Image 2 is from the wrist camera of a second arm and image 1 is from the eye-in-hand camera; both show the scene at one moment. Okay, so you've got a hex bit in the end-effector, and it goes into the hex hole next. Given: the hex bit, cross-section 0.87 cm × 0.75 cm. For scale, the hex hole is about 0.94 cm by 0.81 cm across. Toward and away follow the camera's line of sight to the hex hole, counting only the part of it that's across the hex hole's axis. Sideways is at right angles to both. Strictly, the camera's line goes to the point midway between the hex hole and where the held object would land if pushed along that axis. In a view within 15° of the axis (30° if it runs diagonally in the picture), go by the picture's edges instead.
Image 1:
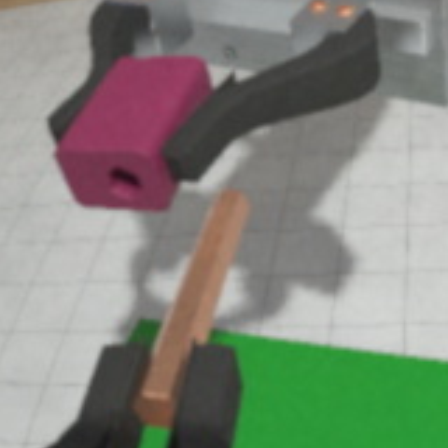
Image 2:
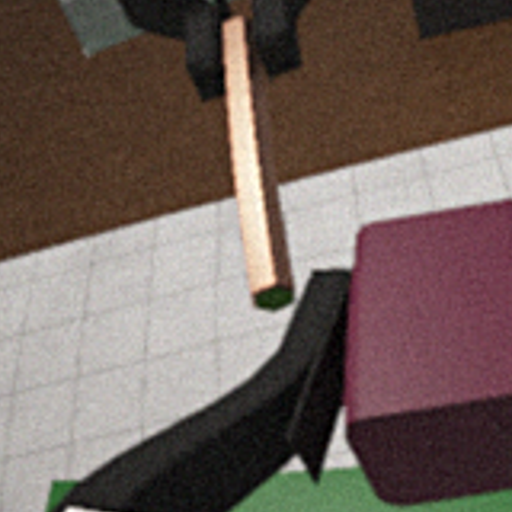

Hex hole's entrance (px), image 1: (123, 183)
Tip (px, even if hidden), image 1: (231, 203)
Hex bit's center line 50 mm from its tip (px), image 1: (181, 339)
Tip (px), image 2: (274, 300)
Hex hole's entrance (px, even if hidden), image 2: (429, 264)
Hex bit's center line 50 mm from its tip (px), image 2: (245, 90)
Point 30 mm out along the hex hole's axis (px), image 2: (429, 154)
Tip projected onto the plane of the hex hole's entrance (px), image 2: (273, 306)
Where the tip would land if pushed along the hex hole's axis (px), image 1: (233, 199)
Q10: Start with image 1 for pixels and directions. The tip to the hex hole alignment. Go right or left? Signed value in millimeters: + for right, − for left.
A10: -24.7
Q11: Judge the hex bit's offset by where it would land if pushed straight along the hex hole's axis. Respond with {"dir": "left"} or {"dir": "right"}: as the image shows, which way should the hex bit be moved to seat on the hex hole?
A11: {"dir": "left"}
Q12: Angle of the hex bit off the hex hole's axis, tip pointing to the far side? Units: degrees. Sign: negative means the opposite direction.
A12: 18.7
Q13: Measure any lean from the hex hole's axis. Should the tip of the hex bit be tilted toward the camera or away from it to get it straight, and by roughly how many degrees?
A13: Toward the camera, 18.7°
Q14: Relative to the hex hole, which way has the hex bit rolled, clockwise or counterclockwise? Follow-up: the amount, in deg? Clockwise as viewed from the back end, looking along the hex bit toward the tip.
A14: Counterclockwise, 20.3°
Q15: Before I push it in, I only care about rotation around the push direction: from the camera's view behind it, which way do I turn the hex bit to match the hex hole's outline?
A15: Clockwise
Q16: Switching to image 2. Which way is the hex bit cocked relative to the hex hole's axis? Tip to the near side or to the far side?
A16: Far side
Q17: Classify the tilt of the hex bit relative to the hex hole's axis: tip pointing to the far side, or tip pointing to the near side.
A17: Far side
